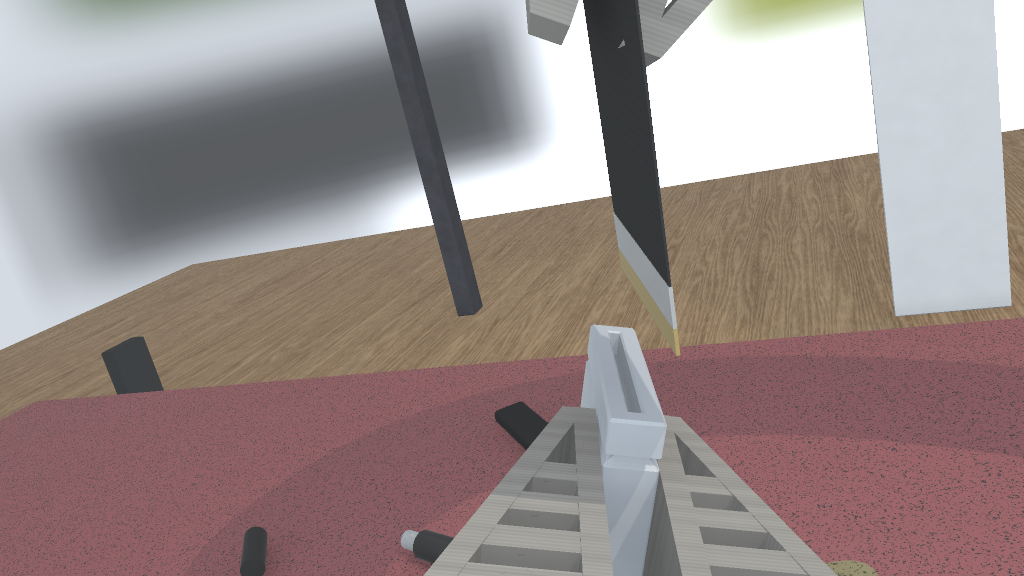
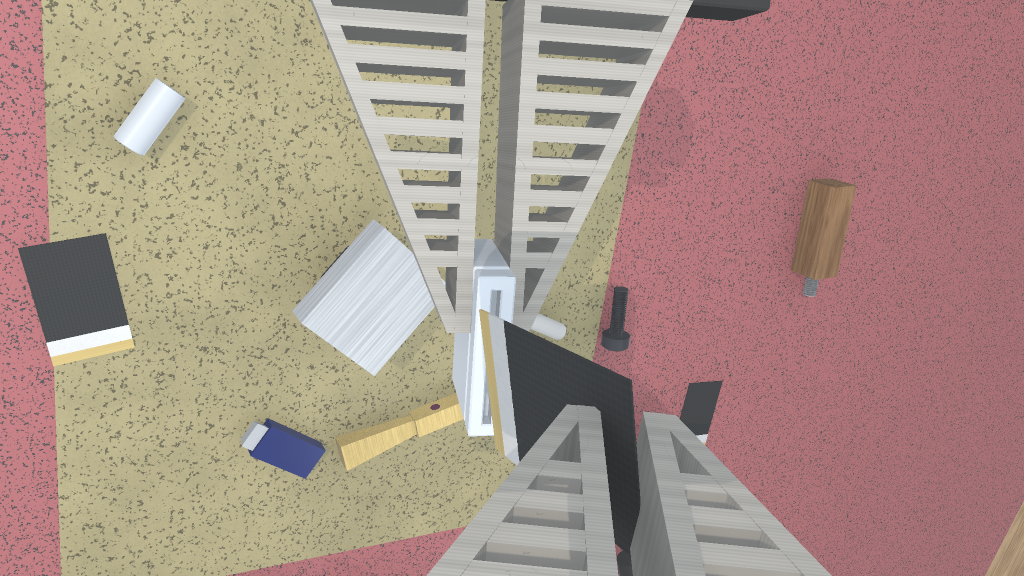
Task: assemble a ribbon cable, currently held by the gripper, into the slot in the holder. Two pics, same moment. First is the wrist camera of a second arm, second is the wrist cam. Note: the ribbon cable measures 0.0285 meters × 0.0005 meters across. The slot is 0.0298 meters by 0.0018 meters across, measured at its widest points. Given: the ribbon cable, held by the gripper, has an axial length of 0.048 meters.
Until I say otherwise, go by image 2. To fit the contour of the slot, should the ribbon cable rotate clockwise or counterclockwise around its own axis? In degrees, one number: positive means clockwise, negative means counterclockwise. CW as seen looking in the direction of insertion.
8
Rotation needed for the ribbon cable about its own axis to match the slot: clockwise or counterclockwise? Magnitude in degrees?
clockwise, 8 degrees
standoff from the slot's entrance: 9.6 mm
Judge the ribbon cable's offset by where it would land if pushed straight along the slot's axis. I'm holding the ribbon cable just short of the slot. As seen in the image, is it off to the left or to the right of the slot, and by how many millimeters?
To the left, 2.0 mm
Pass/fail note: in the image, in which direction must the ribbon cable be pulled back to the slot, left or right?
Right
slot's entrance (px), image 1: (623, 366)
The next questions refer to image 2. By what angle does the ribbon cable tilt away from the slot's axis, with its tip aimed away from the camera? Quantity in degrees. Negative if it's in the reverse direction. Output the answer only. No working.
2
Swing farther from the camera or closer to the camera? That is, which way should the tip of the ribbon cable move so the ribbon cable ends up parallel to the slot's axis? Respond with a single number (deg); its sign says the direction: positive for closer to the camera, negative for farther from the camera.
2
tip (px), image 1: (647, 307)
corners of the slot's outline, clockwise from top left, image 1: (608, 331), (619, 332), (642, 412), (628, 410)
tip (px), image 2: (488, 380)
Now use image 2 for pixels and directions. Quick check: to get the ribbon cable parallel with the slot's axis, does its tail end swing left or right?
left
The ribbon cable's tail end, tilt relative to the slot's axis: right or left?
right
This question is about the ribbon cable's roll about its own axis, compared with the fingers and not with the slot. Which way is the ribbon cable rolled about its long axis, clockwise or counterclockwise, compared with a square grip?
counterclockwise
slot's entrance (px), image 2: (491, 360)
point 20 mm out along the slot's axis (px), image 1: (642, 236)
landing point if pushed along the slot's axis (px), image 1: (638, 368)
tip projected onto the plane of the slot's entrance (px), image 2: (480, 359)
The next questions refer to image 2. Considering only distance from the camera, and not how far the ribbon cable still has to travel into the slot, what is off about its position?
It is too close to the camera
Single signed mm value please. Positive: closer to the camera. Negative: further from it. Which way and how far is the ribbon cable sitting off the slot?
1.0
